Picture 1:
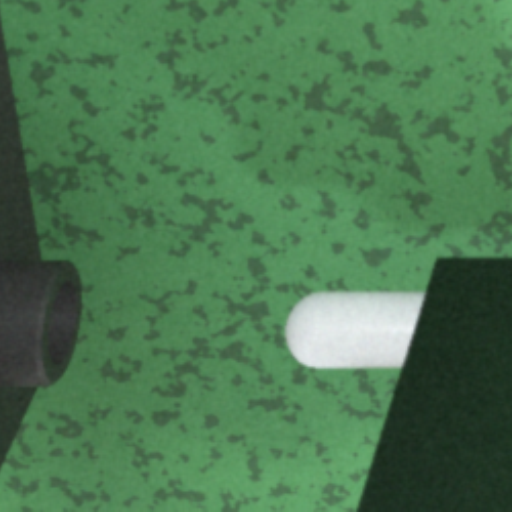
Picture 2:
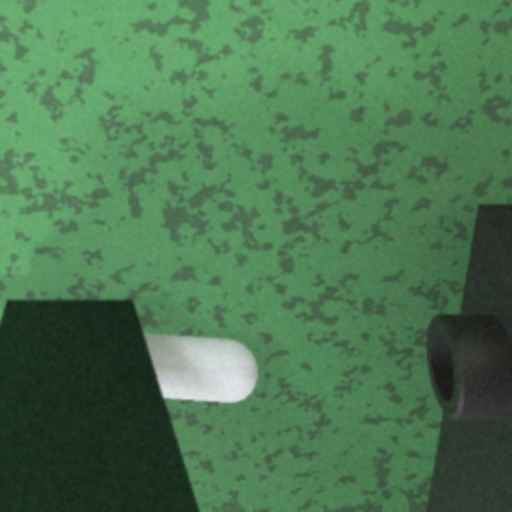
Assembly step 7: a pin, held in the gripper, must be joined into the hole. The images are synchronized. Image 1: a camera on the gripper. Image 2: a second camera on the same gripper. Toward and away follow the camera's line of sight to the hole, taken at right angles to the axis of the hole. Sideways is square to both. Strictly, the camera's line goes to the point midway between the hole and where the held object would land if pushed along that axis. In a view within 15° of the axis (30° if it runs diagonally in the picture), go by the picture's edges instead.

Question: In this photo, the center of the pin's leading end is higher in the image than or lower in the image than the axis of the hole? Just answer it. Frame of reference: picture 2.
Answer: Lower

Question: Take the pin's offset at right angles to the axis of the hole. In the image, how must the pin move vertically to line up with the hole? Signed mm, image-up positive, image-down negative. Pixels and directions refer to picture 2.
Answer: +1 mm

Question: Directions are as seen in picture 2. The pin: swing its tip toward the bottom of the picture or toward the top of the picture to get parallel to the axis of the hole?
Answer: Up

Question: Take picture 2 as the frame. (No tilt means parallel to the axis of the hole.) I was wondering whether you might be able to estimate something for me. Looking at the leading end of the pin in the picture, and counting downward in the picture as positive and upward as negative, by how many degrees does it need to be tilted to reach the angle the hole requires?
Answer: -3°

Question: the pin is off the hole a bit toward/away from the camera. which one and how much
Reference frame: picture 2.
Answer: toward, 1 mm

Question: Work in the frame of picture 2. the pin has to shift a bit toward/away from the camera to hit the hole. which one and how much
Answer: away, 1 mm

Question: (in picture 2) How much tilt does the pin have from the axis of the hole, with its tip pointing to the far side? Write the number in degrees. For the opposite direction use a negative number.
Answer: 0
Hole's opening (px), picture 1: (62, 322)
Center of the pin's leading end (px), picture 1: (286, 329)
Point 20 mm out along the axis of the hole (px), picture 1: (266, 322)
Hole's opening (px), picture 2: (442, 365)
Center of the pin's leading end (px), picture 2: (256, 372)
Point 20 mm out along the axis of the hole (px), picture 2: (273, 365)
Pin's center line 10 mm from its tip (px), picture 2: (171, 366)
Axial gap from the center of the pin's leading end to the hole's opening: 22 mm
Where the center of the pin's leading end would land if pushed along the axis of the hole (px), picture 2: (444, 372)
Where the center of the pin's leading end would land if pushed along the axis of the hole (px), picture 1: (59, 329)

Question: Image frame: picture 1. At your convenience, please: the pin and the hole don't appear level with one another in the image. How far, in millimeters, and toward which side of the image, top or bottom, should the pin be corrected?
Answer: Toward the top, 1 mm

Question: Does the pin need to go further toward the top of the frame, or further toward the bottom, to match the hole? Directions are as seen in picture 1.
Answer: Further toward the top
